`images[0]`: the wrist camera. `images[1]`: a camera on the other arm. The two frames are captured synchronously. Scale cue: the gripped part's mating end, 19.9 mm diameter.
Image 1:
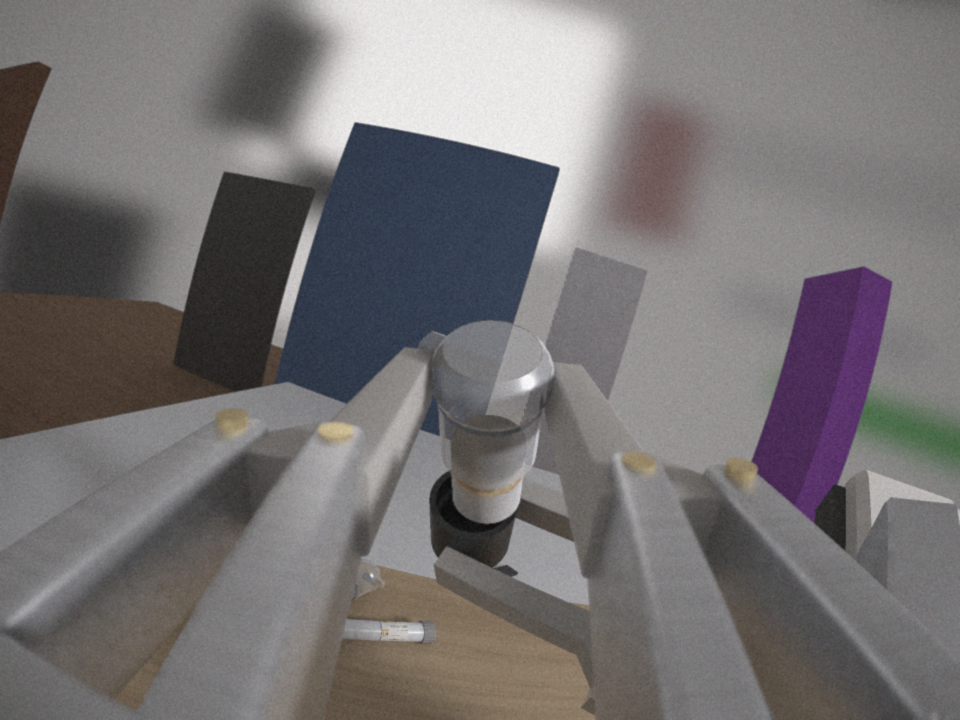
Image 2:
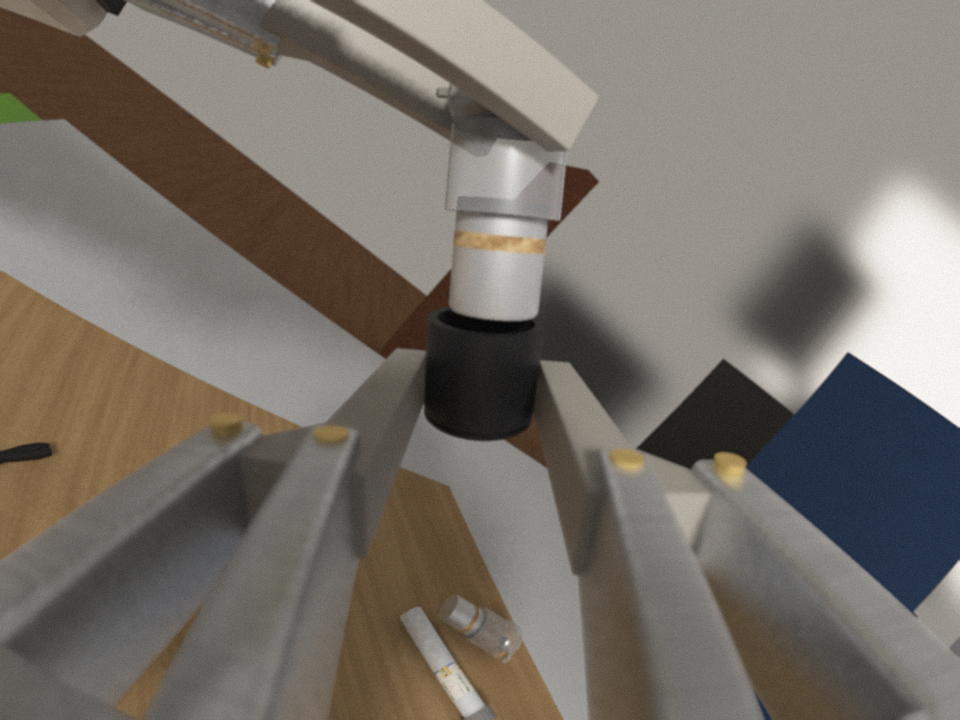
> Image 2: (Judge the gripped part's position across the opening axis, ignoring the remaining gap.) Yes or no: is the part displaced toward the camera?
Yes
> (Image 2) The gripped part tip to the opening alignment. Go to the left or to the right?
left
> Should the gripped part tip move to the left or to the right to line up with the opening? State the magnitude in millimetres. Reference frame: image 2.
left, 1.4 mm
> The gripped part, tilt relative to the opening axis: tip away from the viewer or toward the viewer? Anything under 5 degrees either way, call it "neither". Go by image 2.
neither
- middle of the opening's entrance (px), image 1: (473, 500)
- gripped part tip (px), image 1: (486, 496)
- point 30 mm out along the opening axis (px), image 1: (479, 436)
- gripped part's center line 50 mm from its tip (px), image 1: (492, 365)
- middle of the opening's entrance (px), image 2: (486, 319)
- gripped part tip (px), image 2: (493, 311)
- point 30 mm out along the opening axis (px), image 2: (497, 188)
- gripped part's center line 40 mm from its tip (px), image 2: (509, 131)
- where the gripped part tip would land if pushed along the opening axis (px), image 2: (492, 323)
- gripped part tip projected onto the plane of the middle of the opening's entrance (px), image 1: (485, 501)
